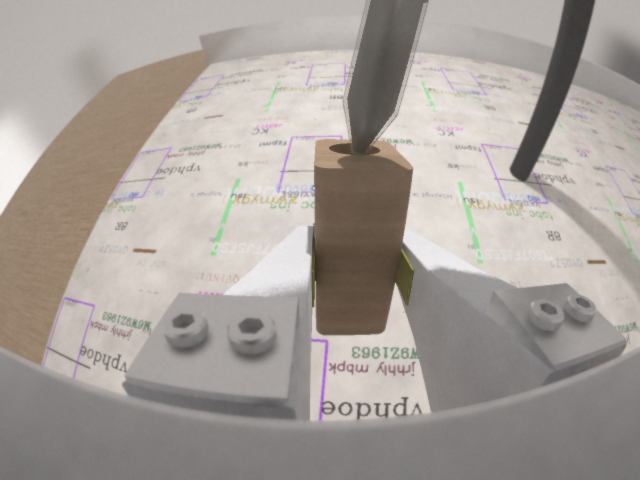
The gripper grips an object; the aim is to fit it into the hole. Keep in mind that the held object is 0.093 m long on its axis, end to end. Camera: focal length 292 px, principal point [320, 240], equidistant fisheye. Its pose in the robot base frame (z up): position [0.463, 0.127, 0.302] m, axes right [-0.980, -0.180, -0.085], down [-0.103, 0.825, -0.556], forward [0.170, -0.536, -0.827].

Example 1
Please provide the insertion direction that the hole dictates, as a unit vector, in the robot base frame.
[0.00, 0.43, -0.90]

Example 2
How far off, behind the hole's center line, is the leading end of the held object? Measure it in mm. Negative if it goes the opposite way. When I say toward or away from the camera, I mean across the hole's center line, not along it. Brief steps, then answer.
Tip at [357, 154], hole at [354, 148]
Gap along the axis ≈ 0.5 mm
Pushed straight in, it lands at [357, 155]
Its miss has a component of 7.0 px toward the viewer
Scale that way ≈ 0.8 px/mm
Offset = 7.0 / 0.8 = 8.8 mm
Answer: -8.8

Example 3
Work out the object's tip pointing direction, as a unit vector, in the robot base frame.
[0.21, 0.39, -0.90]

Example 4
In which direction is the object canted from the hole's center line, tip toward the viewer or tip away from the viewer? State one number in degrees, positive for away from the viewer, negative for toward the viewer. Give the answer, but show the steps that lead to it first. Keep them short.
If it were straight, the object would be seen about 76° from end-on
It's seen about 74° from end-on
Its rear end leans 76 - 74 = 2° toward the viewer, so its tip points away from the viewer
Answer: 2

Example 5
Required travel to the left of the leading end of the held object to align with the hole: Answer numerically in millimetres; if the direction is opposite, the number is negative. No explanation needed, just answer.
1.0

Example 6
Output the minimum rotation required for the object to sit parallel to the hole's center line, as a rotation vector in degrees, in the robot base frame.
[1, 11, 5]
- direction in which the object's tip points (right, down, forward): [-0.20, 0.80, 0.56]
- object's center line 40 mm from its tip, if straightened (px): [361, 11]
